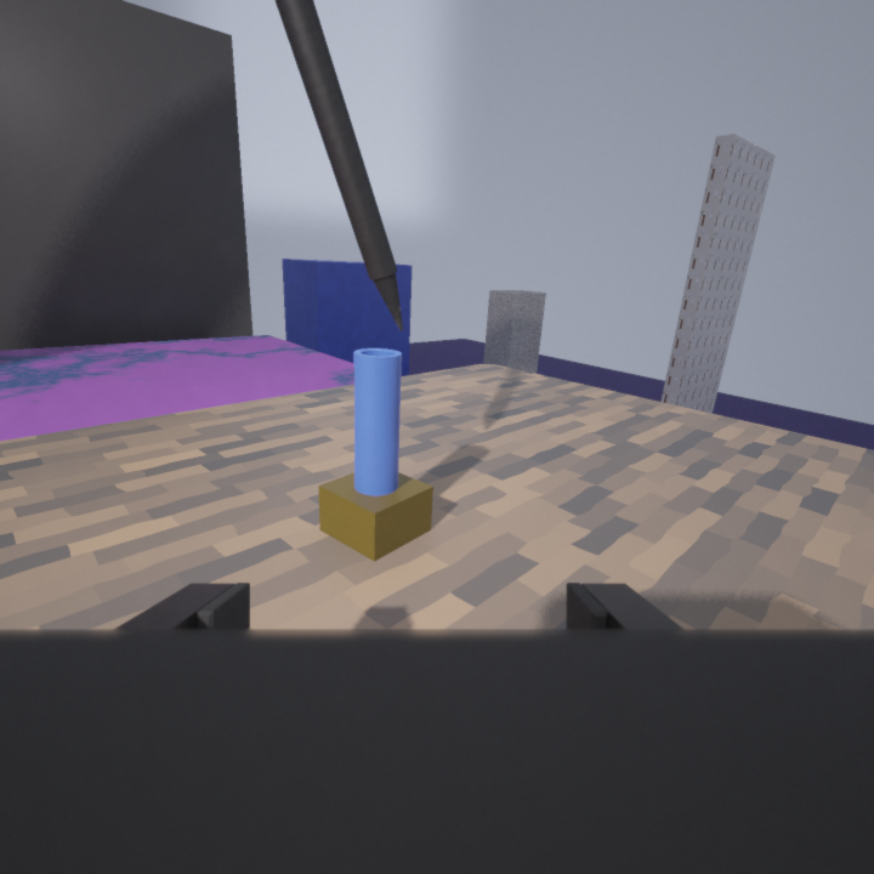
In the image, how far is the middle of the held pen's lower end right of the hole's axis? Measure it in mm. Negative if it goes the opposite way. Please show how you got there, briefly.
Leading end at (401, 330), hole at (378, 352)
Gap along the axis ≈ 3.7 mm
Pushed straight in, it lands at (401, 341)
Its miss has a component of 23.2 px right
Scale that way ≈ 2.98 px/mm
Offset = 23.2 / 2.98 = 7.8 mm
So: 7.8

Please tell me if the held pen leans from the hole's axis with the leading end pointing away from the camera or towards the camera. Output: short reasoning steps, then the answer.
If it were straight, the held pen would be seen about 82° from end-on
It's seen about 75° from end-on
Its back end leans 82 - 75 = 7° towards the camera, so its leading end points away from the camera
So: away

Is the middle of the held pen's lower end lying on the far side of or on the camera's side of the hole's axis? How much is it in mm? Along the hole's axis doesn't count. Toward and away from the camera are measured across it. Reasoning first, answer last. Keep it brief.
Leading end at (401, 330), hole at (378, 352)
Gap along the axis ≈ 3.7 mm
Pushed straight in, it lands at (401, 341)
Its miss has a component of 12.5 px away from the camera
Scale that way ≈ 0.5 px/mm
Offset = 12.5 / 0.5 = 25.0 mm
So: far side, 25.0 mm

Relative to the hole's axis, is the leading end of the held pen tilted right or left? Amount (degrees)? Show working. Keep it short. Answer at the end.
Leading end at (401, 330)
50 mm back along its center line: (352, 179)
If it were straight, that would be at (406, 174)
The difference has a component of 52.8 px left
At about 3.16 px/mm, that's 52.8 / 3.16 = 16.7 mm
Its back end leans asin(16.7 / 50) = 20° that way, so its leading end points right
So: right, 20°
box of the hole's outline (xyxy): [361, 349, 394, 355]
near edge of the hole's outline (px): (377, 355)
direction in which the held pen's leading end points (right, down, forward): [0.28, 0.85, 0.46]
